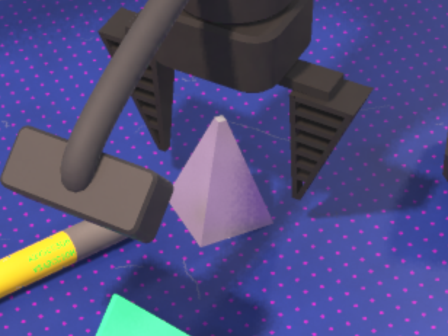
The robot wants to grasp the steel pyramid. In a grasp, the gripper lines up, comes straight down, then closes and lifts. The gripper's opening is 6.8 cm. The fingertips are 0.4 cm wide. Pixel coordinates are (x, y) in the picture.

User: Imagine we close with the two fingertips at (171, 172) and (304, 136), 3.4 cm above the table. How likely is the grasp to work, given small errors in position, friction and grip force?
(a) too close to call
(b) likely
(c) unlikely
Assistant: b
